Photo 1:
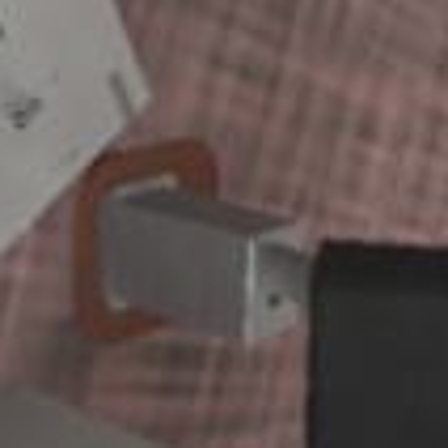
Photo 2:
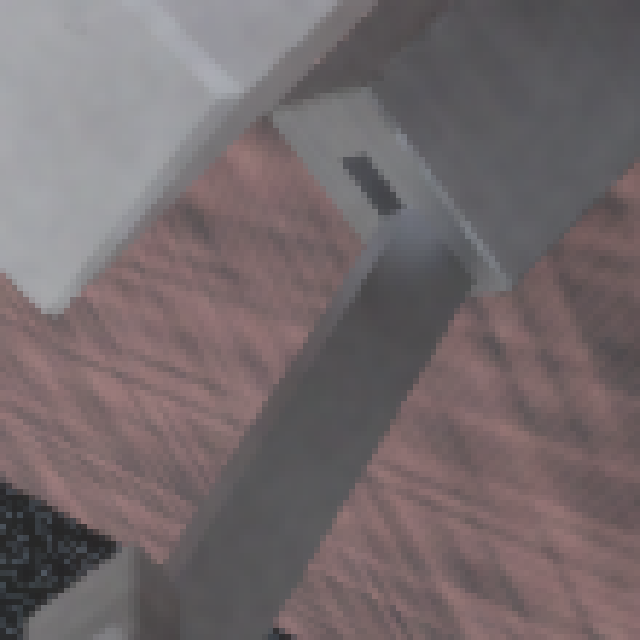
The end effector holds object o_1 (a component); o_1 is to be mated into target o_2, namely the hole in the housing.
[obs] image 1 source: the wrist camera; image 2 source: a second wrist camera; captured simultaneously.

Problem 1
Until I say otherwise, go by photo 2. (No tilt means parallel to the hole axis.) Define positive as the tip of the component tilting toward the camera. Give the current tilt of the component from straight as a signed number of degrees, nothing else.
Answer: -18
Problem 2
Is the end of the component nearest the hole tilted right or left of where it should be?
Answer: left
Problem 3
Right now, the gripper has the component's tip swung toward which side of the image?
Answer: Left
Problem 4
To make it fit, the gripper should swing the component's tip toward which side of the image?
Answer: Right
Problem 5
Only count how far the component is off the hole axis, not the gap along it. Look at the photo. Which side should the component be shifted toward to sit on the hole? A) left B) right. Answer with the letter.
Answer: A
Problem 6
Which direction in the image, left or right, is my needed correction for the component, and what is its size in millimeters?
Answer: Left, 4.9 mm
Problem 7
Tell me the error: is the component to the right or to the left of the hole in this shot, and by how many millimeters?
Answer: To the right, 4.9 millimeters
